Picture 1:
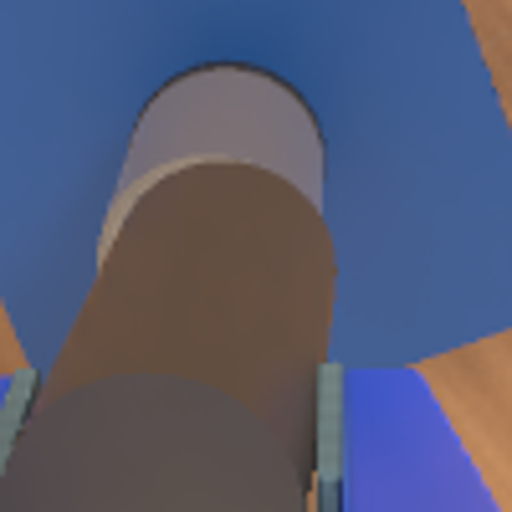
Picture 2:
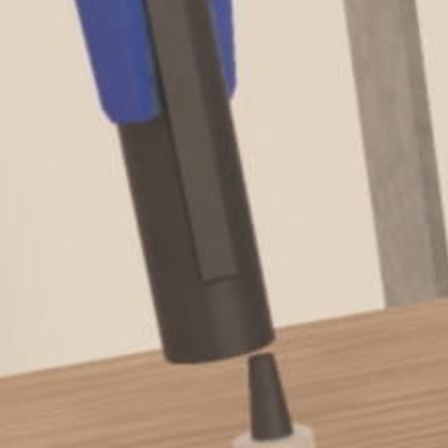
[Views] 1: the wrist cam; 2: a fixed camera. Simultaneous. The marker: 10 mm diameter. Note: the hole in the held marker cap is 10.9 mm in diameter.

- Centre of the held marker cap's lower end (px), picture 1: (224, 269)
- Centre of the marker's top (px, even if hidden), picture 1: (190, 371)
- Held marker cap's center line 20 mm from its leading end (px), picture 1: (198, 360)
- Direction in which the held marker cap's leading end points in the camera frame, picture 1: [0.08, -0.17, 0.98]
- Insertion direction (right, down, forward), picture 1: [0.05, -0.20, 0.98]
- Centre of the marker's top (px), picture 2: (260, 355)
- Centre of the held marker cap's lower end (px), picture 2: (220, 350)
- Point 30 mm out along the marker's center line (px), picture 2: (221, 90)
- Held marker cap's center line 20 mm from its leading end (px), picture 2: (186, 179)
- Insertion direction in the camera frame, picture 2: [0.13, 0.98, 0.17]
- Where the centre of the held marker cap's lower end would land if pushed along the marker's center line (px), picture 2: (221, 353)
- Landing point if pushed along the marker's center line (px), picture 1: (225, 267)

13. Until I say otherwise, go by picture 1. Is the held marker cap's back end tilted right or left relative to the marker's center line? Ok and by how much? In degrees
Left, 2°

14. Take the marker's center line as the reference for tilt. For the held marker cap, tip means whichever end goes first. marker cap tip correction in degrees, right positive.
-2

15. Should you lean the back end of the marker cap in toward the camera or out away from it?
away

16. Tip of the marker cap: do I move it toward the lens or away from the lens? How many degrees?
Toward the lens, 2°

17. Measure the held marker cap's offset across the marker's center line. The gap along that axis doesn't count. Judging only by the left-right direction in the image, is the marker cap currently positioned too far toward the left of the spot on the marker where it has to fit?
No

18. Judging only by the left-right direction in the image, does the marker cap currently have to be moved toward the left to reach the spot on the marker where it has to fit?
Yes

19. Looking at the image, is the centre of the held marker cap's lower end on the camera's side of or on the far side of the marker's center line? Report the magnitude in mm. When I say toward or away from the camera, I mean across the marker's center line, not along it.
Camera's side, 6.6 mm
